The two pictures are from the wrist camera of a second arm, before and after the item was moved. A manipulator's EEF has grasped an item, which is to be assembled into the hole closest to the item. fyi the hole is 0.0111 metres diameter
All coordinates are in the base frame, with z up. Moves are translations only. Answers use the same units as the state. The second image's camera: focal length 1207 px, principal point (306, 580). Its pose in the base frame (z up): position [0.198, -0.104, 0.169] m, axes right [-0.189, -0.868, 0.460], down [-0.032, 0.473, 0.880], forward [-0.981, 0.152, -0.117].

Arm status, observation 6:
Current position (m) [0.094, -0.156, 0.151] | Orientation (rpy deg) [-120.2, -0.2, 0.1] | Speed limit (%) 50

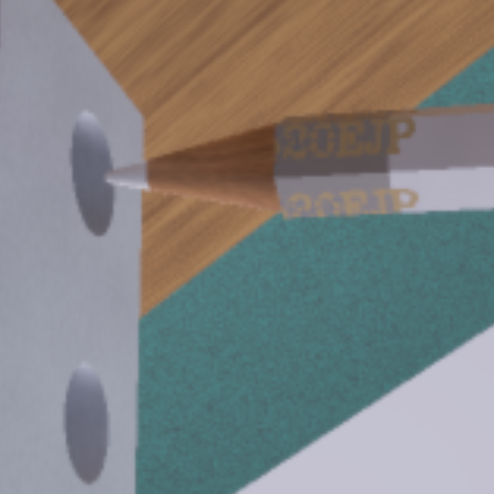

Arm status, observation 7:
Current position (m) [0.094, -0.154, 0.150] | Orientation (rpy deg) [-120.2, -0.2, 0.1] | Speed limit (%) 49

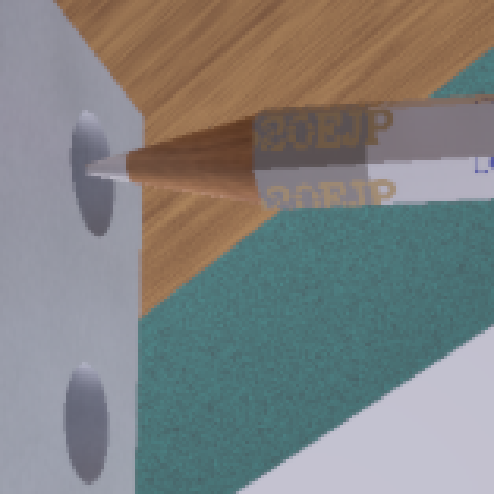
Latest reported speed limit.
49%
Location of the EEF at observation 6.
[0.094, -0.156, 0.151]
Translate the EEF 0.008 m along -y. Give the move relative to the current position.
[0.000, -0.008, 0.000]
